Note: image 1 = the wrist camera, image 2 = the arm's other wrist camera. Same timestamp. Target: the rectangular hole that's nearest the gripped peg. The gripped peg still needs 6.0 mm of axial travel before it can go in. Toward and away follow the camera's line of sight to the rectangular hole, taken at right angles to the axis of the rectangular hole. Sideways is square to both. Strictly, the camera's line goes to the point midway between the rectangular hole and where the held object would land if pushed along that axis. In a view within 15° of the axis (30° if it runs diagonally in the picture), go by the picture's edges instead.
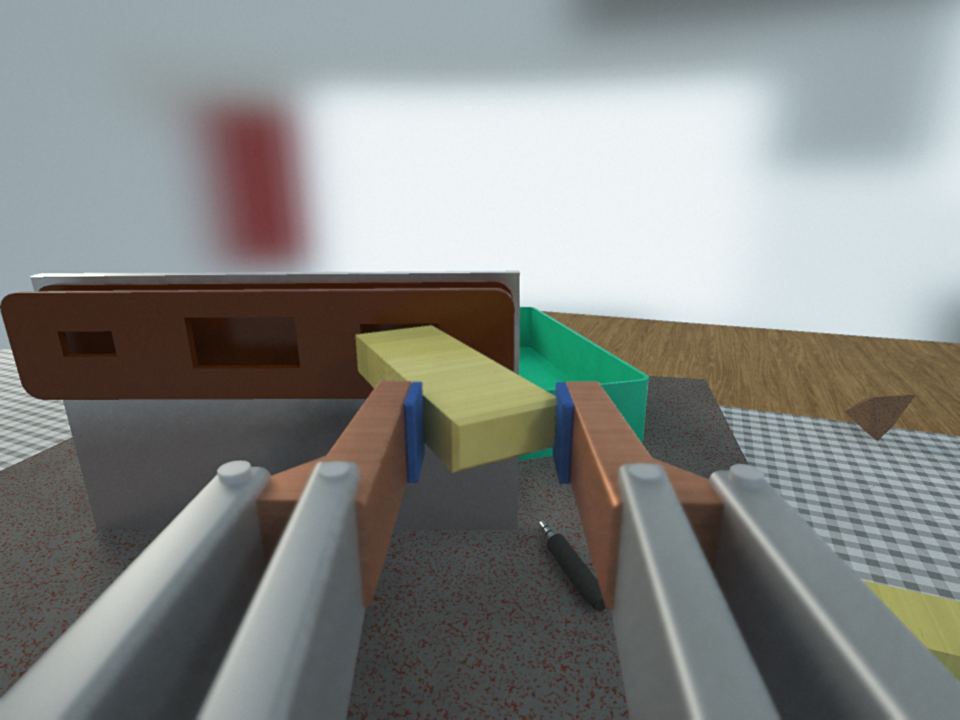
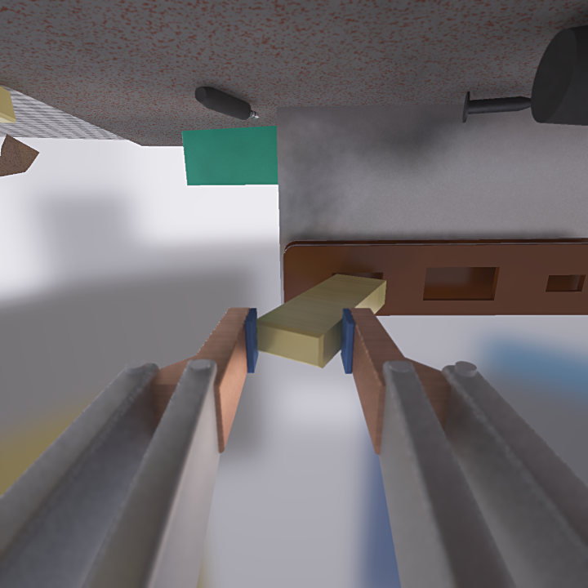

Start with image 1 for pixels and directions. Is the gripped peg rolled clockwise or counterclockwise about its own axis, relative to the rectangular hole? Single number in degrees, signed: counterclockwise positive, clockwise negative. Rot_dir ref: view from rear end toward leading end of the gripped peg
-1
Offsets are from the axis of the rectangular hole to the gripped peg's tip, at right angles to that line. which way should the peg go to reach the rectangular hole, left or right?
right
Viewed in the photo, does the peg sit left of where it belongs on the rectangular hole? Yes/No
Yes
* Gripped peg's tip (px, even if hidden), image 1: [394, 346]
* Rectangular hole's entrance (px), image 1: [400, 342]
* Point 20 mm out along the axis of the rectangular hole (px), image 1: [390, 359]
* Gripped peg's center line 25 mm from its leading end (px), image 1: [421, 367]
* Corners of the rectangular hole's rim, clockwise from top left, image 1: [359, 324], [439, 323], [440, 360], [362, 360]
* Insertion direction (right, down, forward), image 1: [0.02, -0.30, 0.95]
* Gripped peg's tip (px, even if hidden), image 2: [360, 287]
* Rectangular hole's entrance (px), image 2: [357, 284]
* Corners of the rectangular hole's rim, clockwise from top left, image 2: [331, 272], [383, 272], [381, 296], [331, 296]
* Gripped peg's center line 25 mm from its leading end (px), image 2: [343, 301]
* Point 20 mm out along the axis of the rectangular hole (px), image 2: [363, 295]
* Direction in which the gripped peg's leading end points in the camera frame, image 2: [0.49, -0.26, 0.83]
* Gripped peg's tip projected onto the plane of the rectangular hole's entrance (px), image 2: [359, 284]
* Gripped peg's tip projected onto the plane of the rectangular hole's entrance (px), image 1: [397, 342]
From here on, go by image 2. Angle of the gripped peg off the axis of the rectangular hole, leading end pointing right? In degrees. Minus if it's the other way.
24
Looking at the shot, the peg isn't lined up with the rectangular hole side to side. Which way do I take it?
Left
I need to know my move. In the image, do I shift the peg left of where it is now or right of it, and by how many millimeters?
Left of it, 1 mm
